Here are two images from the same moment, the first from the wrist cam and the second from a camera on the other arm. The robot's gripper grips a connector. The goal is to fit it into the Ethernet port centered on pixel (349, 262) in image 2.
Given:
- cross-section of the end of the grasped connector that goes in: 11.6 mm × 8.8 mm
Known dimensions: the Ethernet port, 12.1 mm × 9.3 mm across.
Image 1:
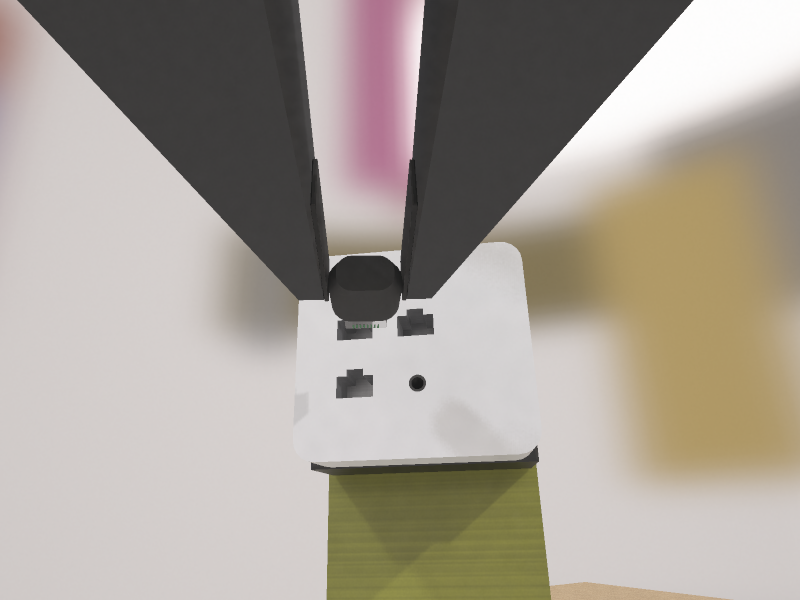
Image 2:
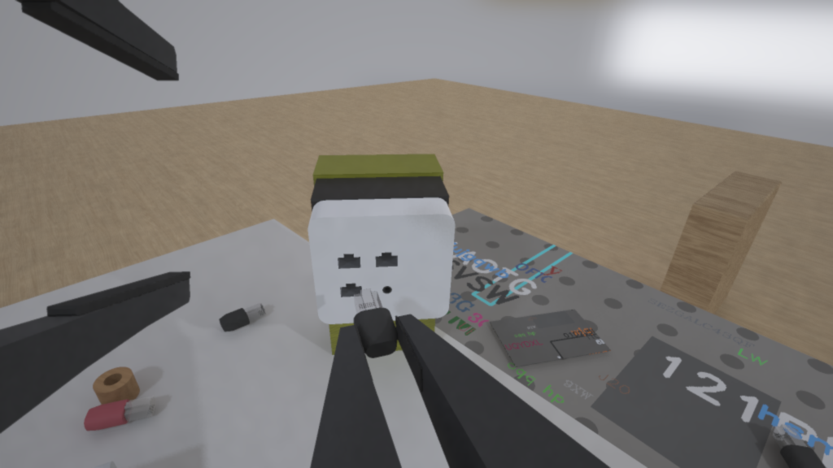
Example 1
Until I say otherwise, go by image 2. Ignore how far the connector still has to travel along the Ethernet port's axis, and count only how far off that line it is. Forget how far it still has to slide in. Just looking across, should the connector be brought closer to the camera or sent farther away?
closer
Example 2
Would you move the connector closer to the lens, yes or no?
Yes
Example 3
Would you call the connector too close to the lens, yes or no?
No
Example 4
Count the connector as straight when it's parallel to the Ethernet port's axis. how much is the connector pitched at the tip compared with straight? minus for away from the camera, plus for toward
+2°
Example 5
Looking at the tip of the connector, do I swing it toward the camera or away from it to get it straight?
Away
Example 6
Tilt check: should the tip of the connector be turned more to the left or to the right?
right
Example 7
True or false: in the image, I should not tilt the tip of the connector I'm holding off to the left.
True
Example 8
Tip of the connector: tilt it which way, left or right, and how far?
11° to the right
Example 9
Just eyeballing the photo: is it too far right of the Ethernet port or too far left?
It's too far right.
